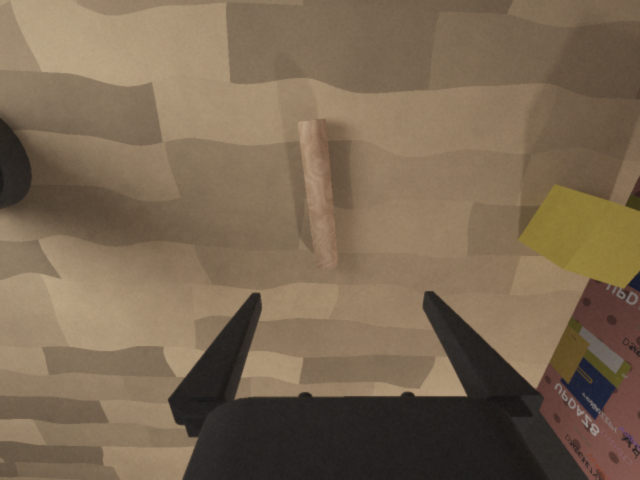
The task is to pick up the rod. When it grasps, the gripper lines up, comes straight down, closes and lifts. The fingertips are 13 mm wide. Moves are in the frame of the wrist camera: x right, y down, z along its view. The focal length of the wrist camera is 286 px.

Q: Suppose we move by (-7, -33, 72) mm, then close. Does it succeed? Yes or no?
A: No

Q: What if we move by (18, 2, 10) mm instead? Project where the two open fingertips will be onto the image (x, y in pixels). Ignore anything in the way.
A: (293, 300) and (446, 298)

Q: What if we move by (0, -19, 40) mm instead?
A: (272, 263) and (403, 261)

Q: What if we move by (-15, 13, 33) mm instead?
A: (249, 309) and (384, 307)

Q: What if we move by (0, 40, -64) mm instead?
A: (225, 448) and (487, 448)

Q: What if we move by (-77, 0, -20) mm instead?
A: (106, 308) and (288, 307)

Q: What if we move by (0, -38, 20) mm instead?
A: (267, 236) and (412, 234)

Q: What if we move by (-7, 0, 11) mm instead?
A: (253, 297) and (406, 295)

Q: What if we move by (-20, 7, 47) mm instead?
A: (247, 297) and (373, 296)
